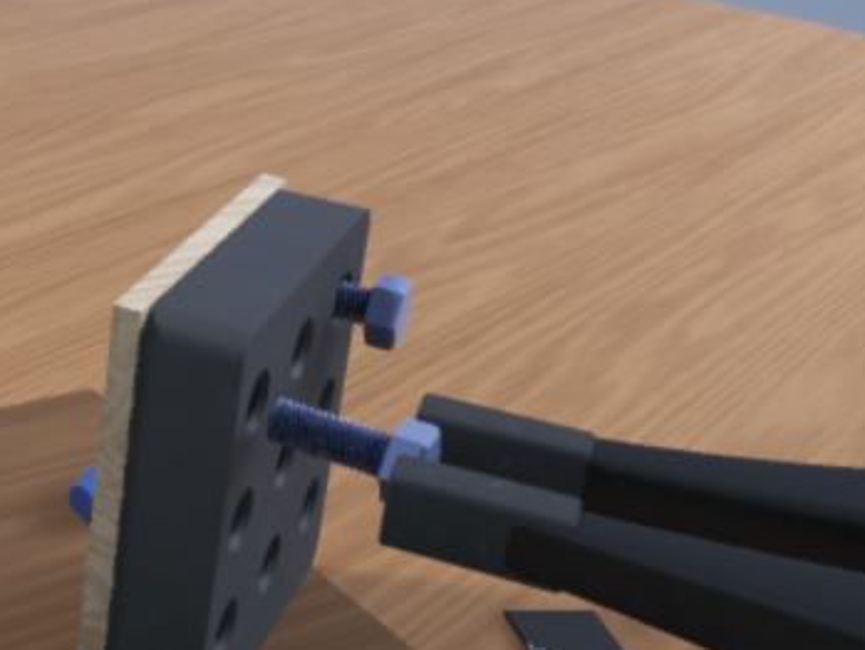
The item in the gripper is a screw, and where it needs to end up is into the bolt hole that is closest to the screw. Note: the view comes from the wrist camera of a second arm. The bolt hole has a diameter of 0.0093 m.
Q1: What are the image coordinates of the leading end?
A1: [274, 418]

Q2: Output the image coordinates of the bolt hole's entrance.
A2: [257, 402]

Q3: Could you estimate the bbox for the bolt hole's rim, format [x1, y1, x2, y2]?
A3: [248, 376, 267, 429]

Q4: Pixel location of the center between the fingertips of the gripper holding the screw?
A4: [402, 464]

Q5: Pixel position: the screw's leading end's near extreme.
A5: [268, 417]

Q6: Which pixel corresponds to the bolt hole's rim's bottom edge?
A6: [250, 429]

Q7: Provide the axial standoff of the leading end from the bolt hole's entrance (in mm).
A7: 3.2

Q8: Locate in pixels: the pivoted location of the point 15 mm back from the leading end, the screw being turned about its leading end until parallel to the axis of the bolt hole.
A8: [361, 444]

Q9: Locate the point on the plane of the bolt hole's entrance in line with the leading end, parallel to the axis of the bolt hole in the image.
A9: [256, 413]

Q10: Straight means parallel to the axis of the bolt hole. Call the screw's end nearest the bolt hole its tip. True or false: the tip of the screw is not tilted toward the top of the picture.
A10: False

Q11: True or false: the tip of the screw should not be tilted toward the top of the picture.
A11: True

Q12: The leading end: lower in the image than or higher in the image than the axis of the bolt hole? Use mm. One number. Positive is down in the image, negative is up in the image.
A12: 1.8

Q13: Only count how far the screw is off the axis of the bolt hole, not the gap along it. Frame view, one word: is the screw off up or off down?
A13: down
